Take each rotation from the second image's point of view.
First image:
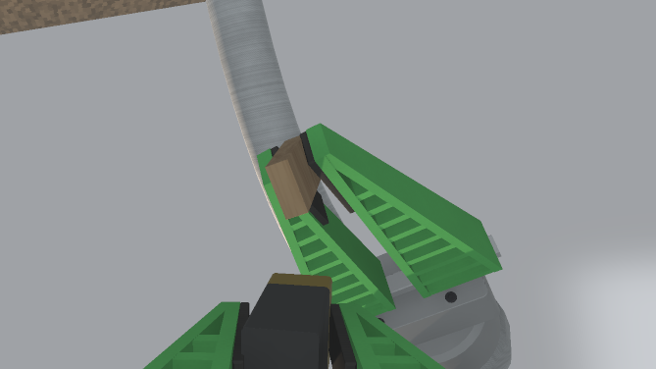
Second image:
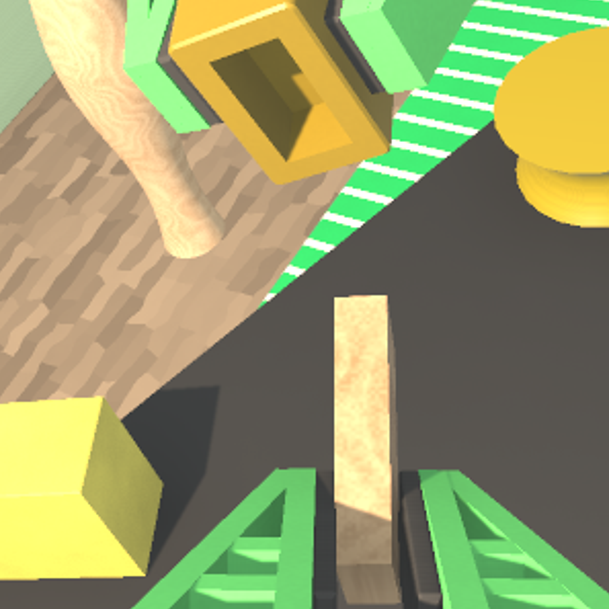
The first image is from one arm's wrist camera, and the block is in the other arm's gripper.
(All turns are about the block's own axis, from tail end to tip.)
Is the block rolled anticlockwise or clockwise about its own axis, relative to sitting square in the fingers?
anticlockwise
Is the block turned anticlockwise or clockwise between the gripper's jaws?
anticlockwise
